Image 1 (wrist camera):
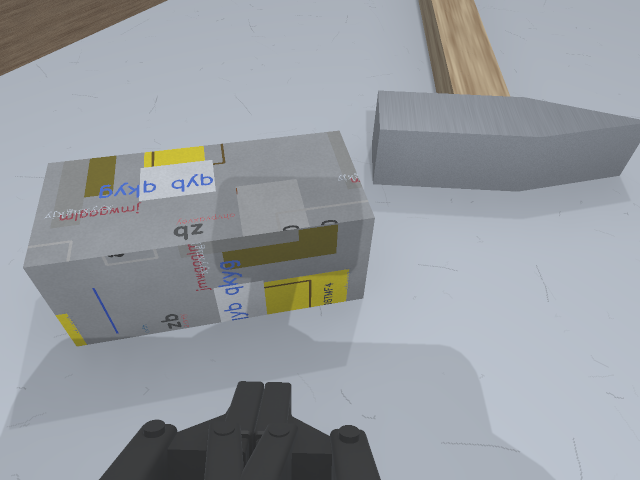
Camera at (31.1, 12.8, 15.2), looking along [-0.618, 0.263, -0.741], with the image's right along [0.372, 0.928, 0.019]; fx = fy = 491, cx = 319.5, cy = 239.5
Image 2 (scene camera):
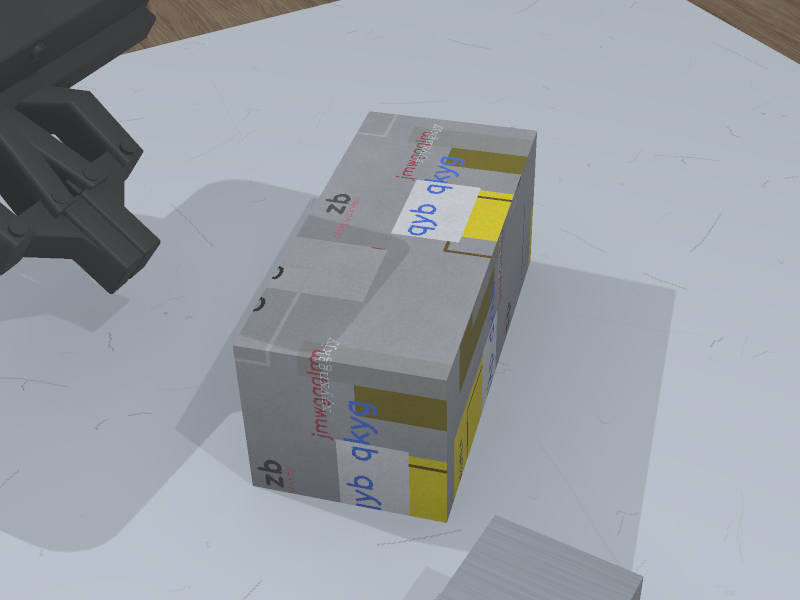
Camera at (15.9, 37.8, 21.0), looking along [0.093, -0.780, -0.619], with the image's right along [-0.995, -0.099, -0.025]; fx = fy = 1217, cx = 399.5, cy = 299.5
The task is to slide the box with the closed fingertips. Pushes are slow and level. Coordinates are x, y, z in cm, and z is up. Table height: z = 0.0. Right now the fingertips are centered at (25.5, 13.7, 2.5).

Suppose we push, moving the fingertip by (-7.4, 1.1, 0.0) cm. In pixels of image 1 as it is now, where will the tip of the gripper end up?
(231, 212)

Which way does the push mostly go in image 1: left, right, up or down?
up

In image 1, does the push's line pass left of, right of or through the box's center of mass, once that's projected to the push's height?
Right of it

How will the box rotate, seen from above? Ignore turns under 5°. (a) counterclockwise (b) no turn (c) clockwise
a
